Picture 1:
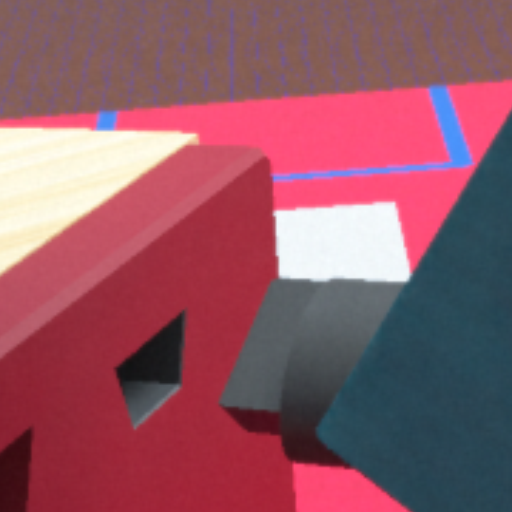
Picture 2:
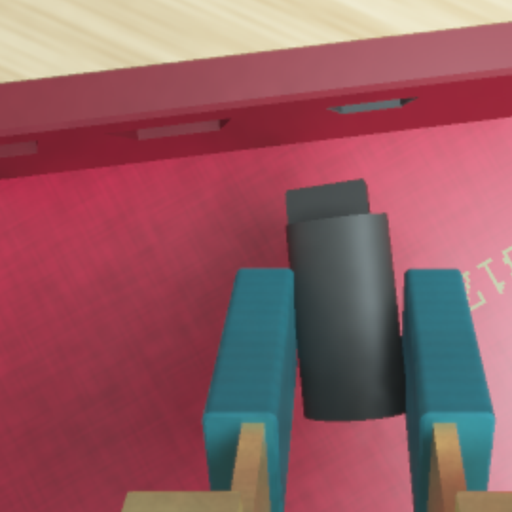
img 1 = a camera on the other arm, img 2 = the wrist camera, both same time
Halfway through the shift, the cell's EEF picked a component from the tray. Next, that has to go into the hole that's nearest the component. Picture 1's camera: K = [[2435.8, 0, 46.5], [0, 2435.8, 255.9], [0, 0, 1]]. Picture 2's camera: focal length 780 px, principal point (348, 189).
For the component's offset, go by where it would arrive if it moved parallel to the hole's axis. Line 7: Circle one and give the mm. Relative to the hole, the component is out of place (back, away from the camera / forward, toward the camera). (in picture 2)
Forward, toward the camera, 6 mm
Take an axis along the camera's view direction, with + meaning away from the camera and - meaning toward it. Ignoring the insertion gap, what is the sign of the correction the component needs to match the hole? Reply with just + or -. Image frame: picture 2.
+
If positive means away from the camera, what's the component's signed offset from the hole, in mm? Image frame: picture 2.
-6 mm
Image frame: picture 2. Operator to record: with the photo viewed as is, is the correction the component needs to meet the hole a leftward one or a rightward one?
Rightward
